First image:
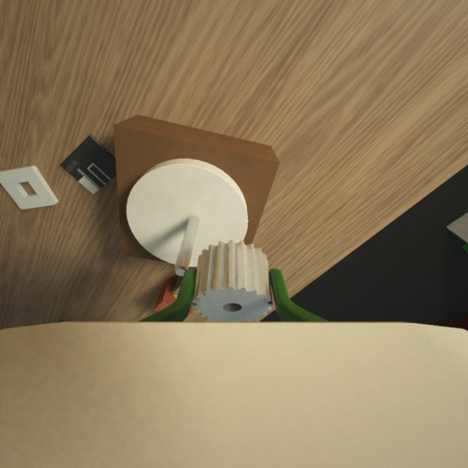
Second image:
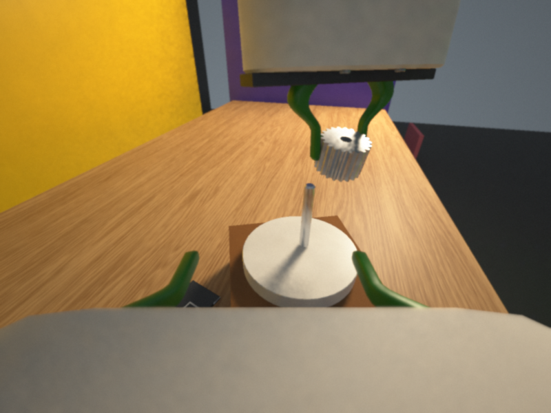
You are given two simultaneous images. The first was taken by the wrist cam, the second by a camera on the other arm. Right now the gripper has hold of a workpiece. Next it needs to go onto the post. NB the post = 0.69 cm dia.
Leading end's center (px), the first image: (232, 262)
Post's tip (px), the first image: (180, 272)
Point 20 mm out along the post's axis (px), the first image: (170, 307)
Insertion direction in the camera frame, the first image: [0.00, -0.56, 0.83]
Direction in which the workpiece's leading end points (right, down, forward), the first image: [0.00, -0.72, 0.70]
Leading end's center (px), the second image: (336, 167)
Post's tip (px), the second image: (309, 184)
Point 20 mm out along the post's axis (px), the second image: (313, 153)
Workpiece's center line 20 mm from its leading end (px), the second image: (345, 140)
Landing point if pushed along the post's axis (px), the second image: (336, 172)
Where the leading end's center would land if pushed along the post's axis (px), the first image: (232, 257)
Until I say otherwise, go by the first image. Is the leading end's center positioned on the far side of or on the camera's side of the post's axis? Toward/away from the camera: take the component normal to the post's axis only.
Camera's side
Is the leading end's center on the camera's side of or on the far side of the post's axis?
Camera's side
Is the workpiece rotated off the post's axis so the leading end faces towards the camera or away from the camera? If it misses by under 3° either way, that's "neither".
Towards
